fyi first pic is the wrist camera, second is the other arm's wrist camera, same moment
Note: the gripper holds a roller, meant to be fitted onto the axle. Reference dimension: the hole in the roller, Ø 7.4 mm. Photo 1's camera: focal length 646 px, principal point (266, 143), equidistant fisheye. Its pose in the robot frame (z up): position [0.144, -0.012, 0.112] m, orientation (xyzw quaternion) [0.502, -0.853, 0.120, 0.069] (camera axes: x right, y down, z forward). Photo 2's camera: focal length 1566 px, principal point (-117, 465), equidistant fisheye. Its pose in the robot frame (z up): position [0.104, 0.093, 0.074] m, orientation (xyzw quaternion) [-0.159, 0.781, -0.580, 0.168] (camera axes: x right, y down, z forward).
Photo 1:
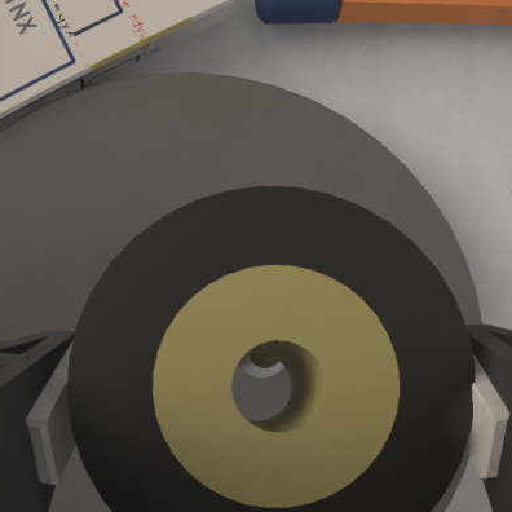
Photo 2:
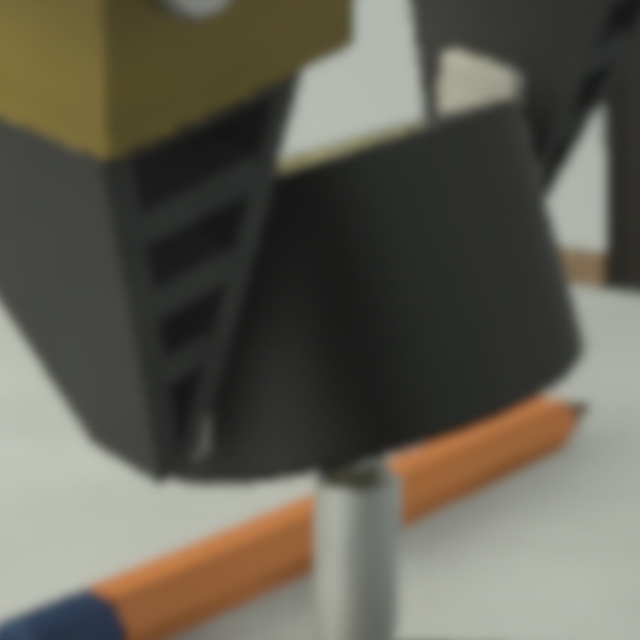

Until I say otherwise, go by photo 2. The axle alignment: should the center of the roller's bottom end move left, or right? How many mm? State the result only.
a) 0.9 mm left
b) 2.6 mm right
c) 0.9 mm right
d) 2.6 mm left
a

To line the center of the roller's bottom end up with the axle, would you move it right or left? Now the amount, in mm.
Left, 0.9 mm

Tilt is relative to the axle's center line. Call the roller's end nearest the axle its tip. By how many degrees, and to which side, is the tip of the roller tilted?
15° to the right

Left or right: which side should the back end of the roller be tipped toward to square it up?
Right

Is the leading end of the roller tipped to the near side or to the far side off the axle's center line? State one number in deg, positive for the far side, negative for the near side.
-3

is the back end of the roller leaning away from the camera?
yes

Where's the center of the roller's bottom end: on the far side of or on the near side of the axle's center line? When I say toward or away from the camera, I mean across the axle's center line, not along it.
Near side

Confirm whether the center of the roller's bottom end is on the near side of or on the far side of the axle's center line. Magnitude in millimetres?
Near side, 3.5 mm
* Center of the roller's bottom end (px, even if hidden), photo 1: (257, 387)
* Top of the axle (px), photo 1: (265, 352)
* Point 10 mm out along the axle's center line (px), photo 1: (289, 369)
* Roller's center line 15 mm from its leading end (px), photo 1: (273, 386)
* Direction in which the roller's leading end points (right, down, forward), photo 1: [-0.10, 0.37, 0.92]
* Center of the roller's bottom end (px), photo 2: (371, 411)
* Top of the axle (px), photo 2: (358, 460)
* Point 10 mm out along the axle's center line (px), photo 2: (358, 330)
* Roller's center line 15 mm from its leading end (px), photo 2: (313, 213)
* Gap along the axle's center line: 4.7 mm
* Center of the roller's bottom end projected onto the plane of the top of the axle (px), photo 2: (370, 473)
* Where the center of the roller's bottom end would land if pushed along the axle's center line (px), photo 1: (248, 377)

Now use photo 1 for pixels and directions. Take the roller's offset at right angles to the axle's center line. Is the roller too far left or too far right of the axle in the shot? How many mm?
Left, 2.1 mm

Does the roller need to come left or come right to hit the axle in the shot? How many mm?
Right, 2.1 mm

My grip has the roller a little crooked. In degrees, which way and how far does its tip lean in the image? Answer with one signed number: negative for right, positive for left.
-8°

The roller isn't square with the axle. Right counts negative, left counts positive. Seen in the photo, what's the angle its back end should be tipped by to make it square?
-8°
